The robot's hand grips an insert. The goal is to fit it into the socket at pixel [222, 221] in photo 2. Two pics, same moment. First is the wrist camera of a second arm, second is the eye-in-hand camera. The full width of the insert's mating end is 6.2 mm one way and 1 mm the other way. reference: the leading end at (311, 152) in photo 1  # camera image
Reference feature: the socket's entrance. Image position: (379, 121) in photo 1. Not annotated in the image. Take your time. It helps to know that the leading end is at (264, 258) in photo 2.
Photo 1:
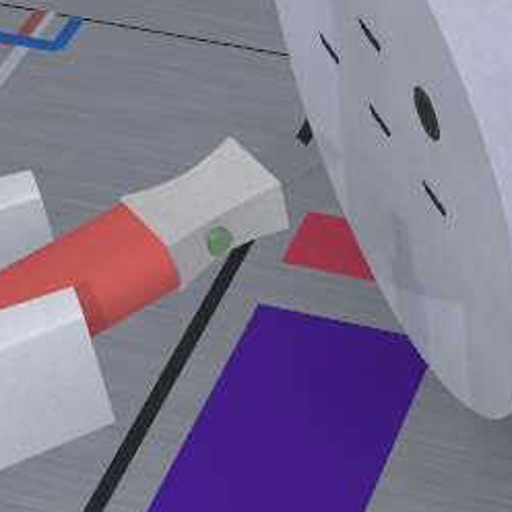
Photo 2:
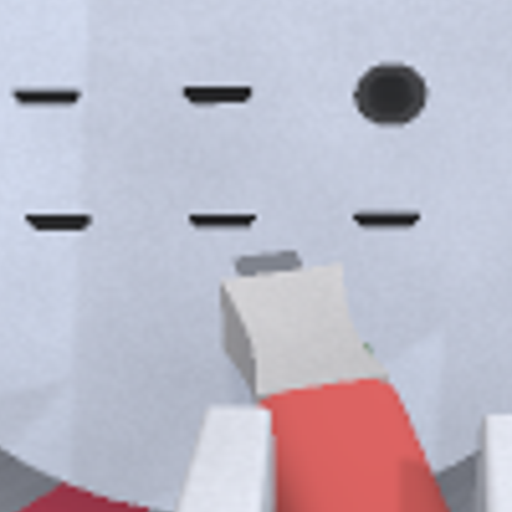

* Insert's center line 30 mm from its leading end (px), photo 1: (108, 268)
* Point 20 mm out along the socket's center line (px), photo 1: (239, 171)
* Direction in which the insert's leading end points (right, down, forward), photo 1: [0.75, -0.48, 0.46]
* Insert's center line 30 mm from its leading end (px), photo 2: (340, 466)
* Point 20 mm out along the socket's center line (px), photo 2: (214, 340)
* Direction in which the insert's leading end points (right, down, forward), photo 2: [-0.28, -0.54, 0.80]
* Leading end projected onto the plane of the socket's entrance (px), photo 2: (266, 194)
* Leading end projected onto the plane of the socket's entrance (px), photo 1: (392, 123)
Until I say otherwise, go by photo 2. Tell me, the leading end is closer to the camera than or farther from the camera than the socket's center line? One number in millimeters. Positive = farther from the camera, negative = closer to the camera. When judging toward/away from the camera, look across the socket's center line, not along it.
-3.6
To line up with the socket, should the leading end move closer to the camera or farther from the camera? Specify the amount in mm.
Farther, 3.6 mm
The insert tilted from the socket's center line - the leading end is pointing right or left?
Left
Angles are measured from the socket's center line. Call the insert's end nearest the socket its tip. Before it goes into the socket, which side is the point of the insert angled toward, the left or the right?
It's angled toward the left.
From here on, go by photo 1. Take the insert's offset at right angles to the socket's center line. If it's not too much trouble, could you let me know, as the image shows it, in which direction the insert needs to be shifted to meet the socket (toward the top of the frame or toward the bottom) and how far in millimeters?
Toward the top of the frame, 0.8 mm
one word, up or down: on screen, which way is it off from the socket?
down
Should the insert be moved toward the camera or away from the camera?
away from the camera
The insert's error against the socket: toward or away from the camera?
Toward
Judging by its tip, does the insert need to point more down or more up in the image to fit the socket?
down
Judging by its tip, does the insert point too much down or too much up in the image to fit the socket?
up
